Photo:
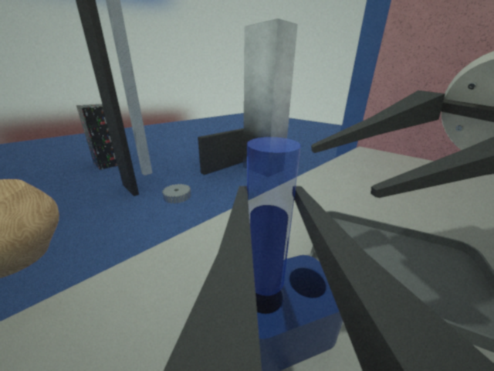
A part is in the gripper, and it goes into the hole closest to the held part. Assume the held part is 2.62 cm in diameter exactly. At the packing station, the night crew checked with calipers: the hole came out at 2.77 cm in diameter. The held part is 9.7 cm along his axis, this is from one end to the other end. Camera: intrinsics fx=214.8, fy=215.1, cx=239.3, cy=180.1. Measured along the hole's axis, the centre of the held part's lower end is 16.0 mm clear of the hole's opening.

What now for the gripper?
It's lined up and straight, so slide it straight in.
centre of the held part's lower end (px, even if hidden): (264, 279)
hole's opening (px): (263, 294)
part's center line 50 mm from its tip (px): (268, 220)
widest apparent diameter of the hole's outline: 39 px
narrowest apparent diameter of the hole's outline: 34 px
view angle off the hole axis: 37°
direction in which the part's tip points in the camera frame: [0.01, 0.90, 0.44]
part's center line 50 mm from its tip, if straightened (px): (269, 219)
